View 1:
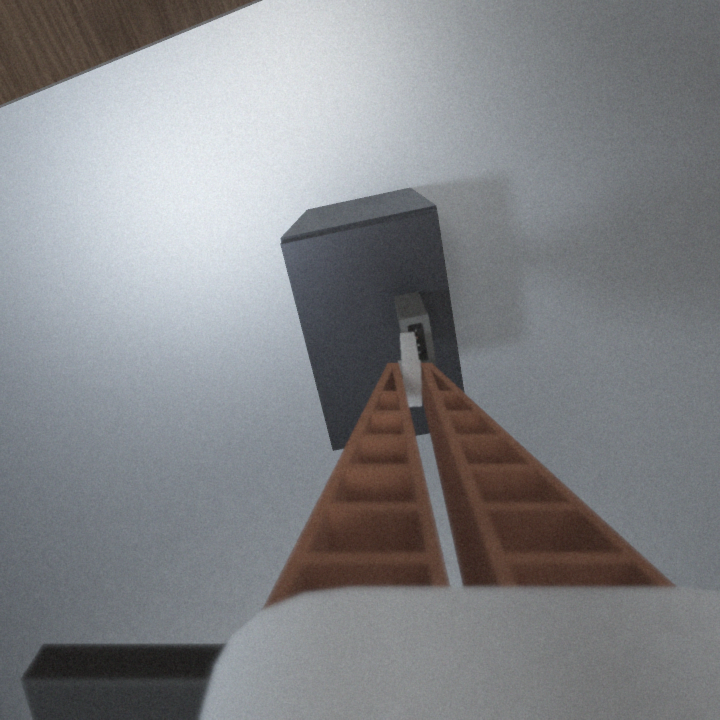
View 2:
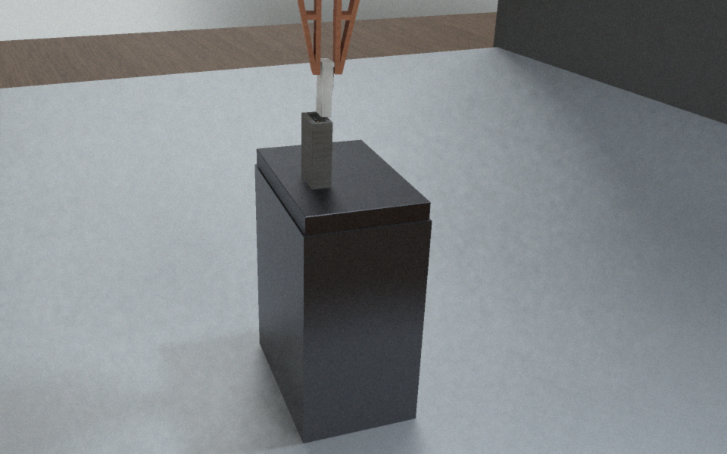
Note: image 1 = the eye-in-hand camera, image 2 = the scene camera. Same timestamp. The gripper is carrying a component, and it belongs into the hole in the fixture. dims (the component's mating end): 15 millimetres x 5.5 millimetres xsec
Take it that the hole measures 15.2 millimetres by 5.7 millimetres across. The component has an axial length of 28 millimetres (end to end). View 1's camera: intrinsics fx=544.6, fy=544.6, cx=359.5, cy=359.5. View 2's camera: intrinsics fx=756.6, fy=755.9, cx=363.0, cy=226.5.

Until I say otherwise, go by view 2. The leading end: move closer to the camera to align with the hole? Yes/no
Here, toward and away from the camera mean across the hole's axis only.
Yes
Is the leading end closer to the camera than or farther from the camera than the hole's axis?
Farther
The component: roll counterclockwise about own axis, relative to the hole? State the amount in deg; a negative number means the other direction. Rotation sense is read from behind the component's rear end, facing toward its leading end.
-7
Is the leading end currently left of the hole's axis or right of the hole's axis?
Right
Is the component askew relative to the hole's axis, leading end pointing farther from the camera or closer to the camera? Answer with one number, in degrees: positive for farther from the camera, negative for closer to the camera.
-5
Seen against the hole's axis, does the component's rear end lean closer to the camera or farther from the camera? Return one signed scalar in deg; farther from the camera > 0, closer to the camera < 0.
+5
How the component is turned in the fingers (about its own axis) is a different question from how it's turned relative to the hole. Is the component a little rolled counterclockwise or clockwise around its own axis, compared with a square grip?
Counterclockwise
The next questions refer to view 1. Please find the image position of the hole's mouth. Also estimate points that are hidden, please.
[418, 342]
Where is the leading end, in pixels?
[408, 350]
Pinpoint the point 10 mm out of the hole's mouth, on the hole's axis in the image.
[420, 351]
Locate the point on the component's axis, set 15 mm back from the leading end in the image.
[410, 368]
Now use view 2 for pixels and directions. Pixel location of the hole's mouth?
[316, 117]
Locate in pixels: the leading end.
[323, 114]
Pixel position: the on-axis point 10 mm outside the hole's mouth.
[316, 98]
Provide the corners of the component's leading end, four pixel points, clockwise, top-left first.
[315, 111], [325, 111], [331, 117], [321, 117]
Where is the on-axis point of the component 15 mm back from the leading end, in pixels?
[324, 85]
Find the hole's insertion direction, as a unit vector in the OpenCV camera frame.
[-0.04, 0.90, 0.43]
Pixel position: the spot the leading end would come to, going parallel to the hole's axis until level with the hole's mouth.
[323, 115]
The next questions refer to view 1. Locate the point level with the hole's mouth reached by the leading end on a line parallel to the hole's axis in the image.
[407, 349]
